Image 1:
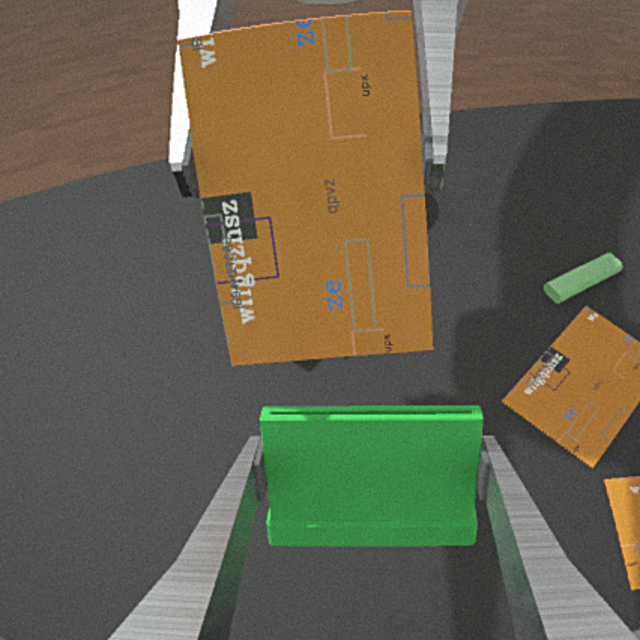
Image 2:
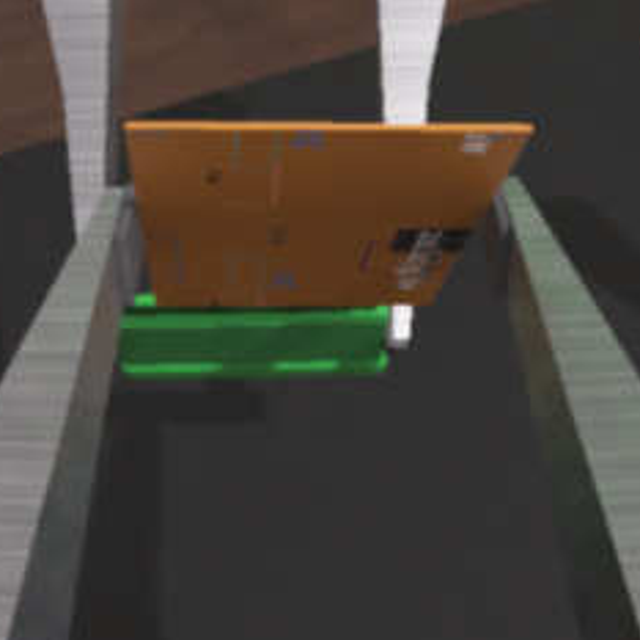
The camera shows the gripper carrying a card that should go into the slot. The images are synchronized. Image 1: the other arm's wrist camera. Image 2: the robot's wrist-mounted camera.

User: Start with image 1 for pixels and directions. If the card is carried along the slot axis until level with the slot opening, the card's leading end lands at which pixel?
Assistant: (332, 405)
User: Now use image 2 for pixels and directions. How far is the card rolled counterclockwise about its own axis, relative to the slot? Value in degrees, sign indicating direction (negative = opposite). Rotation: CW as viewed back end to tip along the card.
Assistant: 0
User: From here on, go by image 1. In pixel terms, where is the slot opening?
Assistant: (371, 411)
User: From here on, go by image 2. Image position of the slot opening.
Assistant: (243, 308)
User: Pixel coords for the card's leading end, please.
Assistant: (293, 304)
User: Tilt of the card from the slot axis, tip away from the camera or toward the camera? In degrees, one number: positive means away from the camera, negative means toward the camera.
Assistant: 1
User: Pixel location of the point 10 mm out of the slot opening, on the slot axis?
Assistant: (240, 295)
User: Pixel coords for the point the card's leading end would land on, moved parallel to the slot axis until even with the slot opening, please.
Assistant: (295, 323)
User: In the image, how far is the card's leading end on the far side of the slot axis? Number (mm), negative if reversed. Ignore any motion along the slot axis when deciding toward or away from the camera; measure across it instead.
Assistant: -5.0
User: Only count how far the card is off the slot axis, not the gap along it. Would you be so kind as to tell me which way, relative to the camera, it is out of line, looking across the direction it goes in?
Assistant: Toward the camera
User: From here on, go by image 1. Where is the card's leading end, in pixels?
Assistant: (331, 357)
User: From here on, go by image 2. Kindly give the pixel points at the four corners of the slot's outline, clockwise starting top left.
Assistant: (115, 306), (373, 300), (373, 309), (115, 315)
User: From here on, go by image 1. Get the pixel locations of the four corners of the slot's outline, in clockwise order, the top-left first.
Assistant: (272, 410), (470, 409), (471, 413), (271, 414)
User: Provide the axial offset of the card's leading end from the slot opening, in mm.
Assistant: 14.7 mm
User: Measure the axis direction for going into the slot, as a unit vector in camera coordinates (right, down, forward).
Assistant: [0.00, 0.86, 0.50]
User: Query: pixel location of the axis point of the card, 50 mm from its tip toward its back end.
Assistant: (308, 169)
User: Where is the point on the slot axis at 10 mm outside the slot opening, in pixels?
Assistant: (371, 379)
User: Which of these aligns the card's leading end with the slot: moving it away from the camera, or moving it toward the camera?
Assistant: Toward
